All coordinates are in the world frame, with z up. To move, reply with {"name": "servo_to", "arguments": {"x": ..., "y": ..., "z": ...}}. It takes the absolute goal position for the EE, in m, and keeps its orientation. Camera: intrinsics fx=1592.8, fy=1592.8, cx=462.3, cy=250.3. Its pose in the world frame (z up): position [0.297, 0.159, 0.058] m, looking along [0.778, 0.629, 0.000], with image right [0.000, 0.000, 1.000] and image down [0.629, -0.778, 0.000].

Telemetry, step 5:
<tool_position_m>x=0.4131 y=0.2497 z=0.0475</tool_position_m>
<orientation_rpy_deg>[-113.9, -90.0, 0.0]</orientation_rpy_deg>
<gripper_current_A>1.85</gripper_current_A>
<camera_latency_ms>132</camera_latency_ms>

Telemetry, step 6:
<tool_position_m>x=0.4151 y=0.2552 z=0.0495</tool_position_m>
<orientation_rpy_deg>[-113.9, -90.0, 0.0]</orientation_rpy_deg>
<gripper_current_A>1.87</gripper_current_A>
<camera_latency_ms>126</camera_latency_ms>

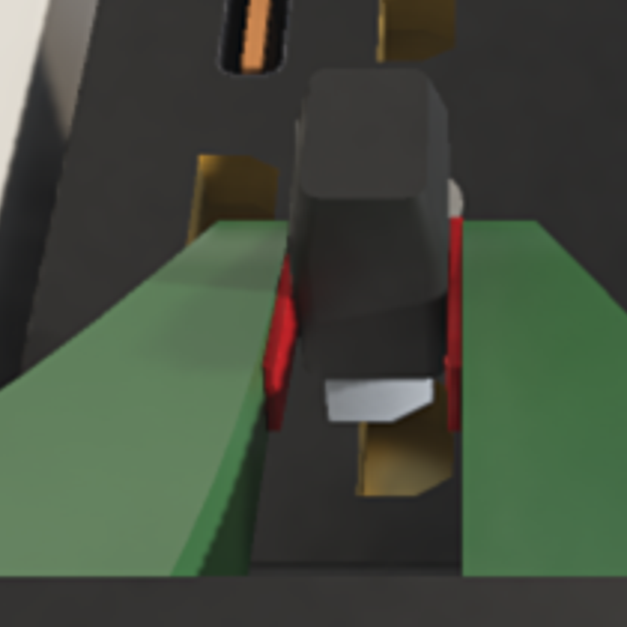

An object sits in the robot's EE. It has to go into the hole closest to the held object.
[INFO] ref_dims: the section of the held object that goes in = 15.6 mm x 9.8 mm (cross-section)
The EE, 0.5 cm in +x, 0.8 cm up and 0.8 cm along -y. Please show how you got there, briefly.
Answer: Now at x=0.4151 y=0.2552 z=0.0495
Move by x=0.0050 y=-0.0080 z=0.0080
x: 0.4151 + 0.0050 = 0.4201
y: 0.2552 - 0.0080 = 0.2472
z: 0.0495 + 0.0080 = 0.0575
Final answer: {"name": "servo_to", "arguments": {"x": 0.4201, "y": 0.2472, "z": 0.0575}}

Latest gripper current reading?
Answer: 1.87 A

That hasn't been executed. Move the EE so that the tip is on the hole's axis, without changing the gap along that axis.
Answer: {"name": "servo_to", "arguments": {"x": 0.4151, "y": 0.2566, "z": 0.0514}}

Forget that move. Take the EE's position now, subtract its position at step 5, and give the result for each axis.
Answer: x=0.0020 y=0.0055 z=0.0020
